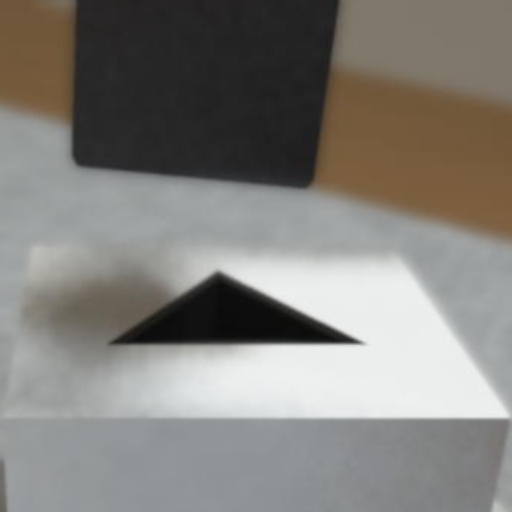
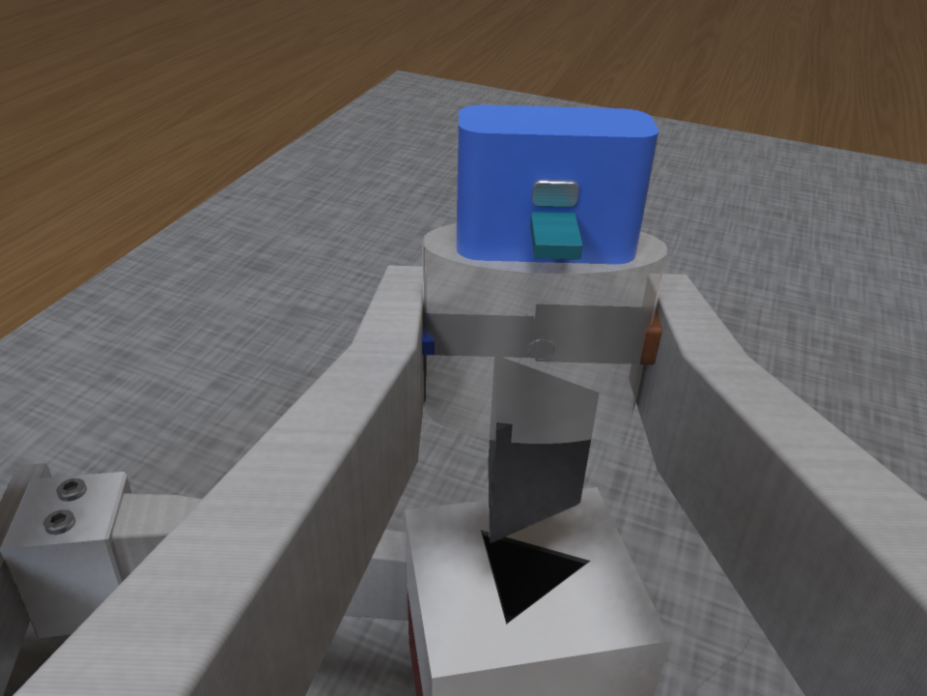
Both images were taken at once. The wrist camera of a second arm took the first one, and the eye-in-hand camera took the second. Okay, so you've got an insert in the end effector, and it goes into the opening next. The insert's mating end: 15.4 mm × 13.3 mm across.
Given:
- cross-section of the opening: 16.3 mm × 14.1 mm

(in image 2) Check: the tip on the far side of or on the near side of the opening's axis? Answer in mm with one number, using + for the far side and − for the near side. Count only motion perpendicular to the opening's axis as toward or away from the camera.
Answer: 2.4

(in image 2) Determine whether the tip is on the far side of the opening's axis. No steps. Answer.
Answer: Yes
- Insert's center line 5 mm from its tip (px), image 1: (205, 82)
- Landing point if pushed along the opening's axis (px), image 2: (514, 555)

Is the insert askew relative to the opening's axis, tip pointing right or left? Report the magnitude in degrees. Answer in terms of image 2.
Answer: 0°

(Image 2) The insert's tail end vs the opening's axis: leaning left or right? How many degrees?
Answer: 0°
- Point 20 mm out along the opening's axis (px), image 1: (249, 12)

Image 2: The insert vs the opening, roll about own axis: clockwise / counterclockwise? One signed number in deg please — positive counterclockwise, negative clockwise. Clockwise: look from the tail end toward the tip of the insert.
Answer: -11

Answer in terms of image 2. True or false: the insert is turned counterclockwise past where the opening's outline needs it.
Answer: False
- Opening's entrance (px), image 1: (230, 317)
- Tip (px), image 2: (519, 503)

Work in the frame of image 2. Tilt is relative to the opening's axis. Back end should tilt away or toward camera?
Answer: away

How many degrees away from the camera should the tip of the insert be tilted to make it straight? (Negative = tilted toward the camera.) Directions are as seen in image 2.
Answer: -3°
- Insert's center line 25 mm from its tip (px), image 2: (532, 366)
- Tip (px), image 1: (198, 162)
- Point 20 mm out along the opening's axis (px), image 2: (536, 470)
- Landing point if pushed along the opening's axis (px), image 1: (191, 322)
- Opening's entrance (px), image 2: (525, 569)

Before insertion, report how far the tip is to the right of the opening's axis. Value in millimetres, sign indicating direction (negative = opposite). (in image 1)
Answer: -2.8

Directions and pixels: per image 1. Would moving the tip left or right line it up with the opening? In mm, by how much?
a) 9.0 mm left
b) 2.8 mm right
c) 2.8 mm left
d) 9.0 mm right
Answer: b
